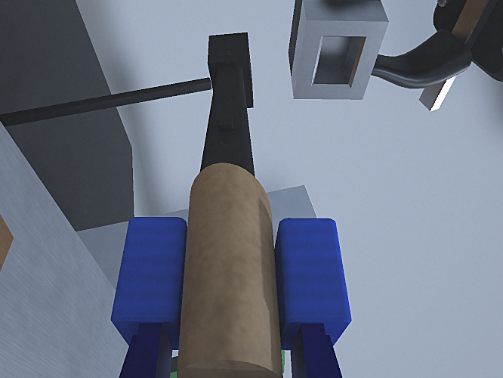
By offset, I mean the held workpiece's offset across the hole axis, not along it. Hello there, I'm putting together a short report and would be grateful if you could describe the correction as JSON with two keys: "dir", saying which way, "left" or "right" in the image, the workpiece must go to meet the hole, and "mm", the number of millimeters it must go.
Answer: {"dir": "right", "mm": 30.6}
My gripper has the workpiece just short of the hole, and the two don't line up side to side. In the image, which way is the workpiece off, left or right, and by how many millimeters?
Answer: Left, 30.6 mm
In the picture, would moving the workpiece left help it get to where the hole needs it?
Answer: No
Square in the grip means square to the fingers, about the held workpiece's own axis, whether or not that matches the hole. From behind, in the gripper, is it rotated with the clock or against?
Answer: against
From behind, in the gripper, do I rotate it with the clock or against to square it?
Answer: with
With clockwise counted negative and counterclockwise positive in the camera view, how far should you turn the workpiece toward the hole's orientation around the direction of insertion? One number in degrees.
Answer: -7°
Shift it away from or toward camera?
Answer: Away
